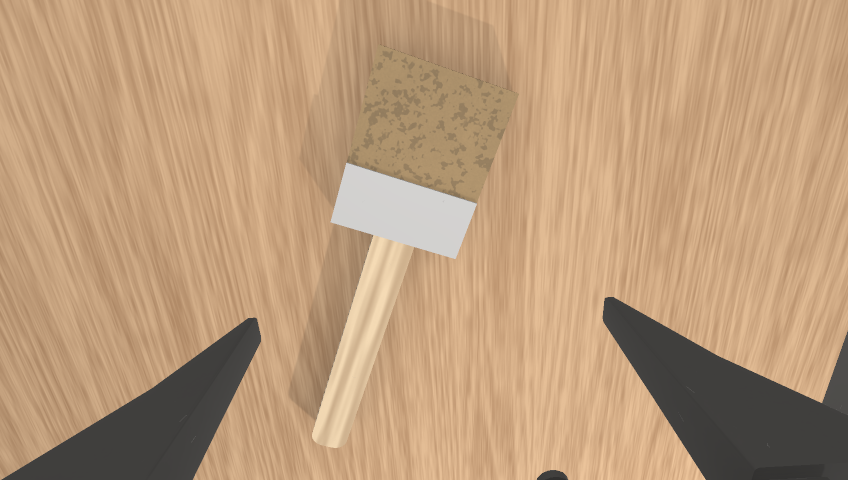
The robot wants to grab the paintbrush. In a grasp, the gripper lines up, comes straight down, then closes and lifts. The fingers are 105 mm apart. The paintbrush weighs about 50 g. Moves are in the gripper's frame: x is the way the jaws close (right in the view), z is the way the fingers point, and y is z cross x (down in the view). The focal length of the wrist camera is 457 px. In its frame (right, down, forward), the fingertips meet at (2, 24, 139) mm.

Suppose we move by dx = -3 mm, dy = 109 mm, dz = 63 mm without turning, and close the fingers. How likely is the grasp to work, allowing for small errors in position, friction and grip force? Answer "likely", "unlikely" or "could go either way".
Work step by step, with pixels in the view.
Open fingertips: (331, 439) and (531, 427)
Their height above the table: 8 mm
Way in: a finger hits the paintbrush at (328, 439).
Answer: unlikely

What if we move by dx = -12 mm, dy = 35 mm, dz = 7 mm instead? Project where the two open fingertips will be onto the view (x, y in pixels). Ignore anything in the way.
(249, 404) and (551, 387)
